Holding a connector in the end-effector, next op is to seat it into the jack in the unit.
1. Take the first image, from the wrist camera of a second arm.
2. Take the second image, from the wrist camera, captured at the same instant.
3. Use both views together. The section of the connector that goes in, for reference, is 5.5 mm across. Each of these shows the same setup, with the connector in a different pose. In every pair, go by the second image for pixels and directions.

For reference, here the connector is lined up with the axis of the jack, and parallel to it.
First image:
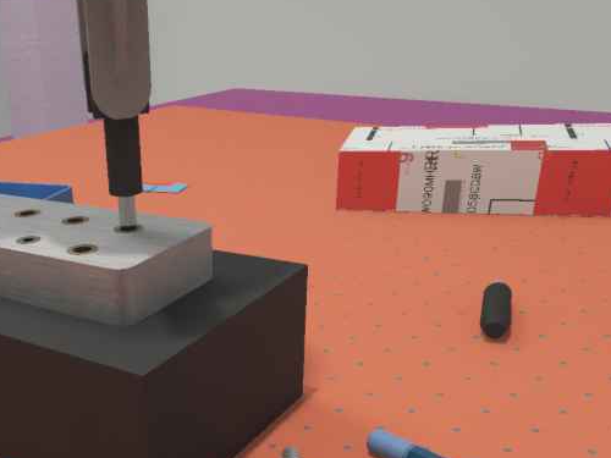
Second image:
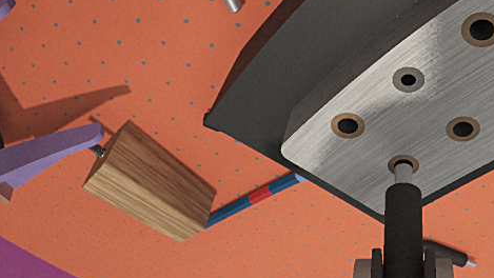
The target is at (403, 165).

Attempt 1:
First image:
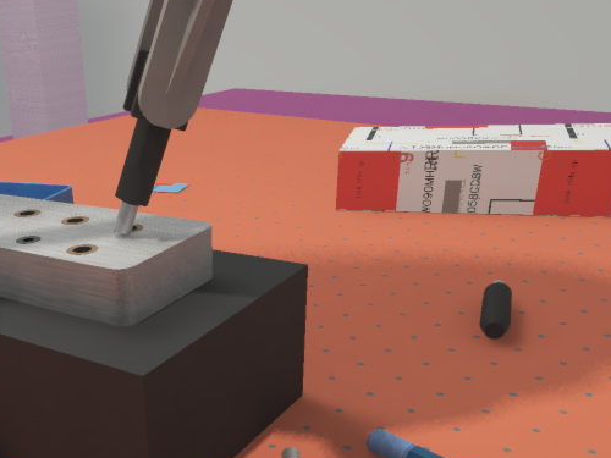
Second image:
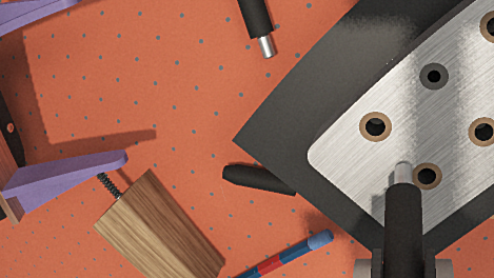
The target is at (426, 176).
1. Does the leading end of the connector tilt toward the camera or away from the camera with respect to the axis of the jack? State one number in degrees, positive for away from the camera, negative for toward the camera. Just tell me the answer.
-21

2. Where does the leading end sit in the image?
(403, 167)

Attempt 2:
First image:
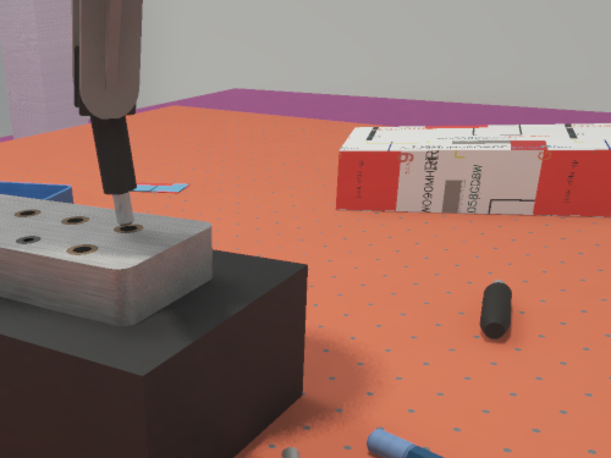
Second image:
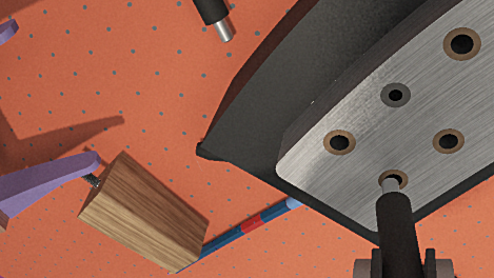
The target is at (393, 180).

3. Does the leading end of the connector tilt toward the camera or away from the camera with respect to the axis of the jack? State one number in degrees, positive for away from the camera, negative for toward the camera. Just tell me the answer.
5

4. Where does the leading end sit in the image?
(389, 182)

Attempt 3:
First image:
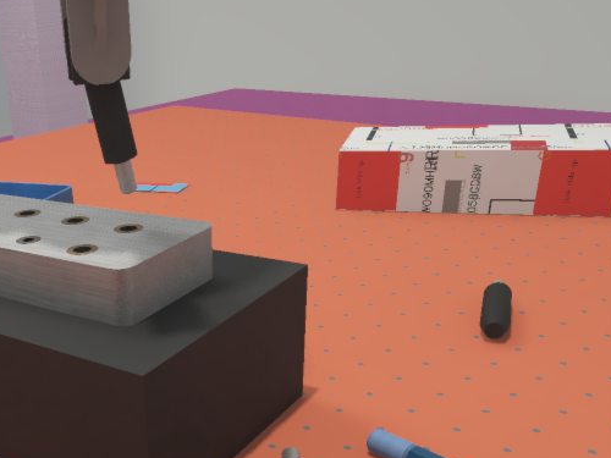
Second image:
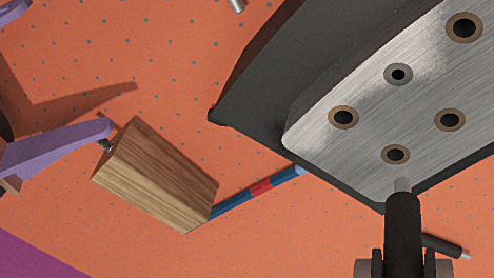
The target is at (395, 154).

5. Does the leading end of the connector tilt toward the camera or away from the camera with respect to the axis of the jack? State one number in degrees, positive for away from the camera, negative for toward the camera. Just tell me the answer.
10

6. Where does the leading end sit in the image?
(402, 182)
